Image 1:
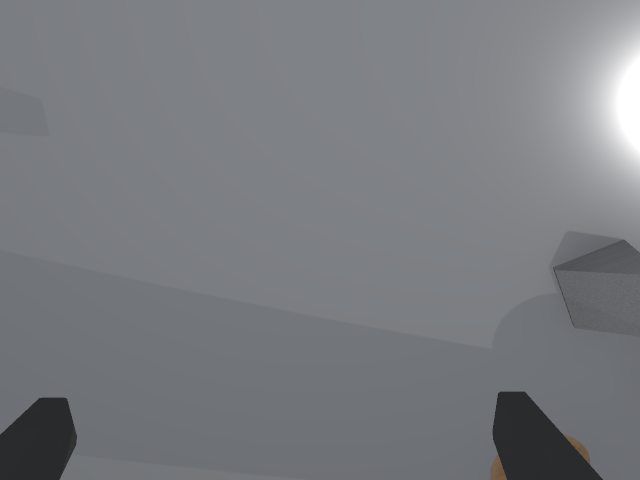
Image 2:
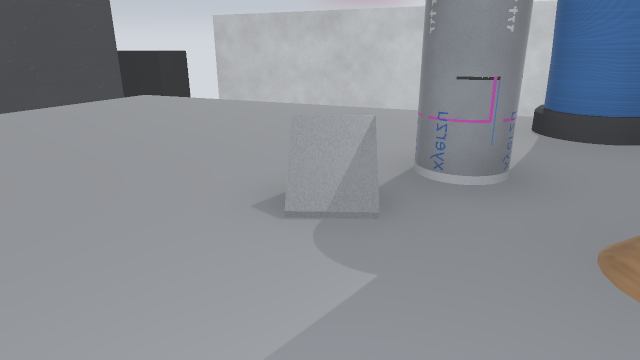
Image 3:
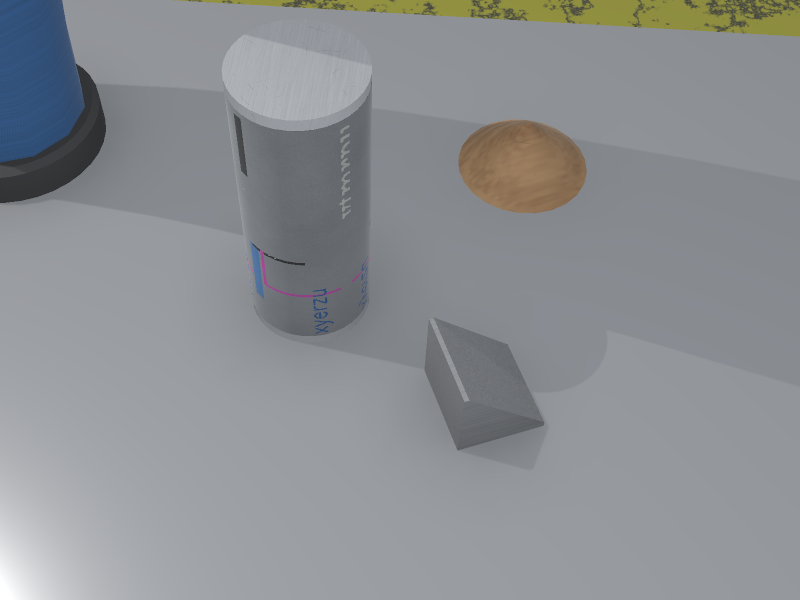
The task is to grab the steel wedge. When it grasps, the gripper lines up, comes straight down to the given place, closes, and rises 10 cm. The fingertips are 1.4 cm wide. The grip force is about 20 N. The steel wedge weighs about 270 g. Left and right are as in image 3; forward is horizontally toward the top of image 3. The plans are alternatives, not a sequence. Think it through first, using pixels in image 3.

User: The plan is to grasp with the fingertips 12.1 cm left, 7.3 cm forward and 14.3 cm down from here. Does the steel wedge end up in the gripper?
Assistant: Open fingertips: [442, 367] and [685, 393]
Their height above the table: 2.2 cm
Way in: a finger hits the steel wedge at [434, 333].
Answer: No.

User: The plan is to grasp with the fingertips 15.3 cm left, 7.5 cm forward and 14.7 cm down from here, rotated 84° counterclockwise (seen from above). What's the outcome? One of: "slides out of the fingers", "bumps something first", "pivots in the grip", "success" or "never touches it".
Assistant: Open fingertips: [461, 485] and [502, 285]
Their height above the table: 1.8 cm
Way in: clear.
The fingers overlap it by 2.0 cm from their tips.
They meet a corner or a slope.
That's too steep for friction to hold.
Answer: slides out of the fingers
